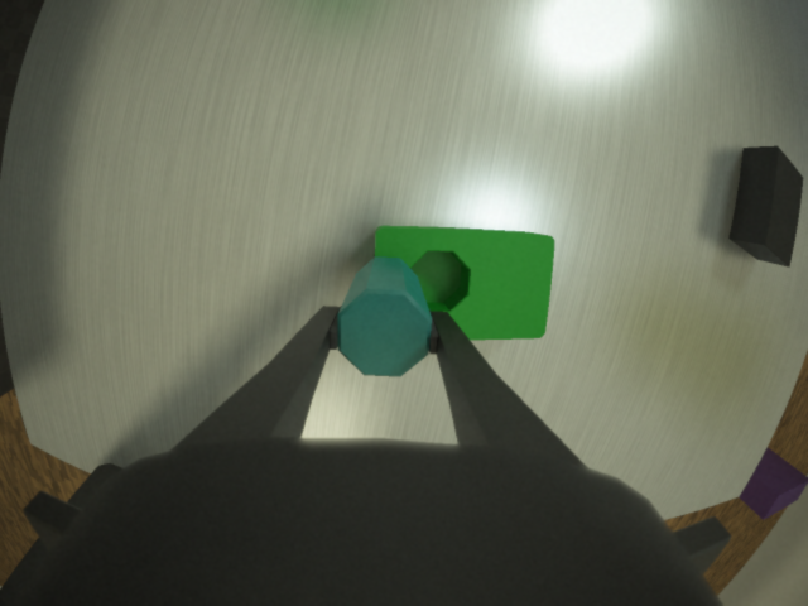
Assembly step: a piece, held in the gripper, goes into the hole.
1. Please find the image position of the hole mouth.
(439, 282)
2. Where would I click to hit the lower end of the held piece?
(386, 286)
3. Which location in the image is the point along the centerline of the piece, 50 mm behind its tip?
(384, 318)
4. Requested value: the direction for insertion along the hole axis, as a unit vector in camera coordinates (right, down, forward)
[-0.09, -0.25, 0.97]
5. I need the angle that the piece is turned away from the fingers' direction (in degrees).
0°
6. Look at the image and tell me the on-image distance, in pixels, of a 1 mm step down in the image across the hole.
1.9
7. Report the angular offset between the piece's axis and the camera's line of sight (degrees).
13°
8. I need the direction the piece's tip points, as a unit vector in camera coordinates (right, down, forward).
[-0.03, -0.28, 0.96]
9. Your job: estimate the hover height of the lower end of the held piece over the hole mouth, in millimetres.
3.2 mm
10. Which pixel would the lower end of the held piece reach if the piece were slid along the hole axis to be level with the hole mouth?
(386, 285)
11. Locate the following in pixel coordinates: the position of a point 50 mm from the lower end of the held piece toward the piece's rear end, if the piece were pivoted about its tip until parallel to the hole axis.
(391, 314)
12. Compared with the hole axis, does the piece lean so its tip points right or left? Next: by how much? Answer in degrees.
Right, 3°
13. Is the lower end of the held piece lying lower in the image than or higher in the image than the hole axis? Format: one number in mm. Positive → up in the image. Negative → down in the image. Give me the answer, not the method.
-1.4
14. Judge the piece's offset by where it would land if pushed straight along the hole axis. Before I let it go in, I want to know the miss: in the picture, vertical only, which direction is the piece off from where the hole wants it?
Down
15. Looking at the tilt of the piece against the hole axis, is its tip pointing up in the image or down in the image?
Up
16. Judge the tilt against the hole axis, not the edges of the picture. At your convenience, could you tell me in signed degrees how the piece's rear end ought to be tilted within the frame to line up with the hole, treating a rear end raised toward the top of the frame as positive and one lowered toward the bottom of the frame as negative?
+2°
